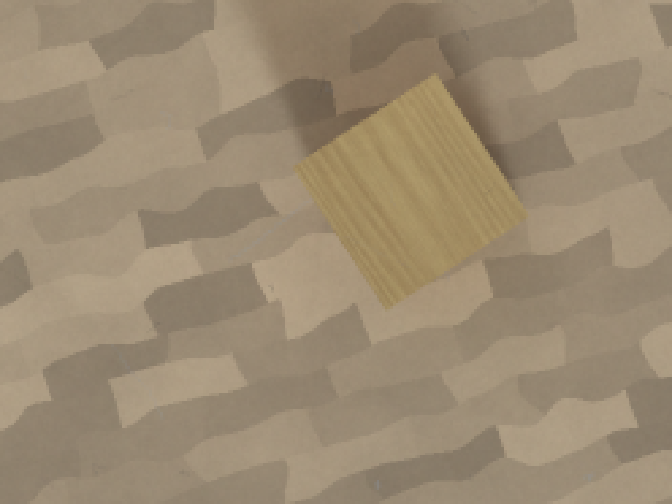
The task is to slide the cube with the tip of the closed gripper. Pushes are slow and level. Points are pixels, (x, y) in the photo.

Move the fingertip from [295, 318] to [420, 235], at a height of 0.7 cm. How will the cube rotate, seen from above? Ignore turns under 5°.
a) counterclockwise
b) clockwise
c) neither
a
